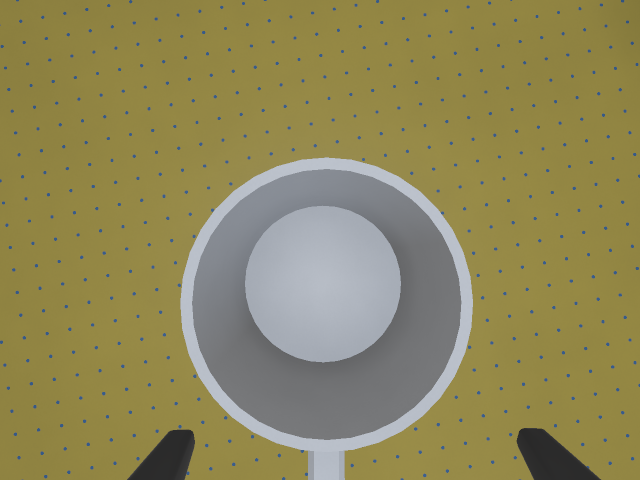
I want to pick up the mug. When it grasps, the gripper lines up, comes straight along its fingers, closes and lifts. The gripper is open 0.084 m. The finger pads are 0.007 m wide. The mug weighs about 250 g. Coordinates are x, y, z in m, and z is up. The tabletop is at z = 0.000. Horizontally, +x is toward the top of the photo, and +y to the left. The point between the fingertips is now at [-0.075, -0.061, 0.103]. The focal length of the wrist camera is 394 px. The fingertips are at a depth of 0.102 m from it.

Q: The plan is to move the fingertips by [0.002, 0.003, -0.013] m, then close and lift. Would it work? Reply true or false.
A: false

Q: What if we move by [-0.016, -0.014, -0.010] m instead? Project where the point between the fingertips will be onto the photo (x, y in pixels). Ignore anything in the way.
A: [400, 477]

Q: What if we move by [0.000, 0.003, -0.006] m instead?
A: [344, 424]

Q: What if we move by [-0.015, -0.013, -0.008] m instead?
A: [400, 478]

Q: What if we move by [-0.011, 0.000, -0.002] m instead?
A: [355, 477]

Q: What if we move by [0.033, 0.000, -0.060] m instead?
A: [341, 288]

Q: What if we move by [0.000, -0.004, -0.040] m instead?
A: [356, 385]

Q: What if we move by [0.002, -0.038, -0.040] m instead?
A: [449, 381]

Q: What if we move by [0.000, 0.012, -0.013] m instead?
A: [311, 417]
